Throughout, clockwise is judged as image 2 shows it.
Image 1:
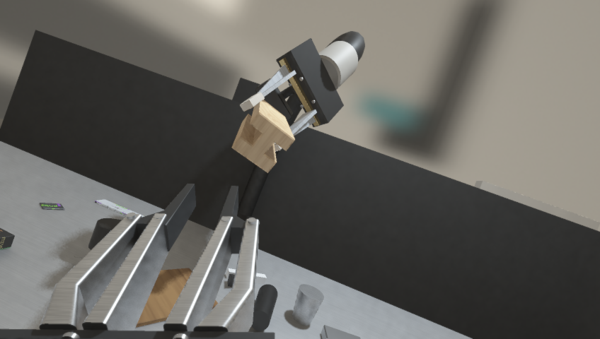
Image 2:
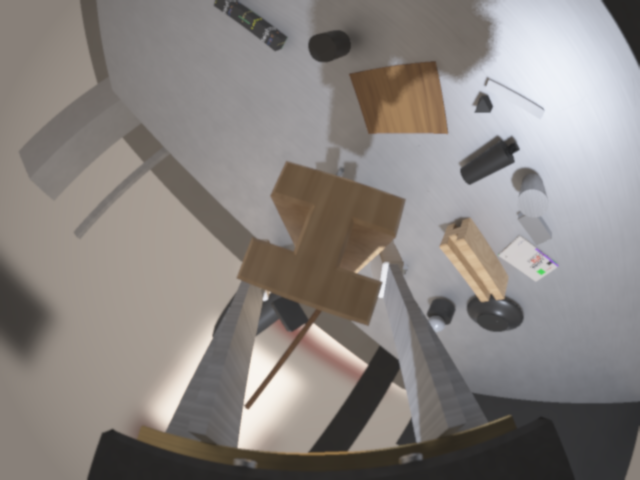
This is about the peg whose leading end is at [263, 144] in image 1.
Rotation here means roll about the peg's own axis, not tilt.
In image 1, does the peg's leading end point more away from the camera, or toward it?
toward
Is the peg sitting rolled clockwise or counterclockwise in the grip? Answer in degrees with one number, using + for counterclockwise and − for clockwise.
-21
